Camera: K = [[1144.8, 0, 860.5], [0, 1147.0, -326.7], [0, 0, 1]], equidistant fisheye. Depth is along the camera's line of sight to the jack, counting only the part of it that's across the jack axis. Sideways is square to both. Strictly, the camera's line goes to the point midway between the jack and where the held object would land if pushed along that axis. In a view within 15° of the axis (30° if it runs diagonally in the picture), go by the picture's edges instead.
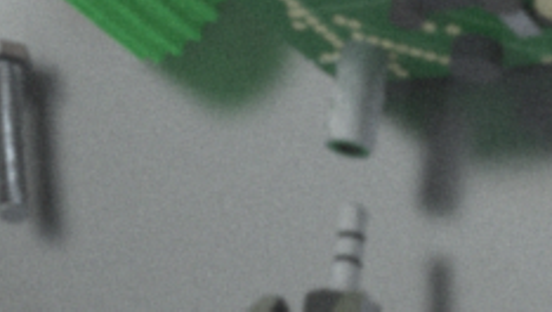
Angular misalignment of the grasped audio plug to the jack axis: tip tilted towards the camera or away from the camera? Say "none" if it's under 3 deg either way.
away
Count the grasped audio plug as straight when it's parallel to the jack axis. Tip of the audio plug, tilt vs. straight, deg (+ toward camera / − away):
-7°
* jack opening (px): (348, 149)
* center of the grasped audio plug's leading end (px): (356, 207)
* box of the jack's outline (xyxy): [335, 143, 362, 154]
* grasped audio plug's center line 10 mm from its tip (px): (346, 276)
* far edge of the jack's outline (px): (347, 153)
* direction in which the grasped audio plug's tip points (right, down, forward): [-0.12, -0.59, 0.80]
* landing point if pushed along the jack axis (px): (364, 151)
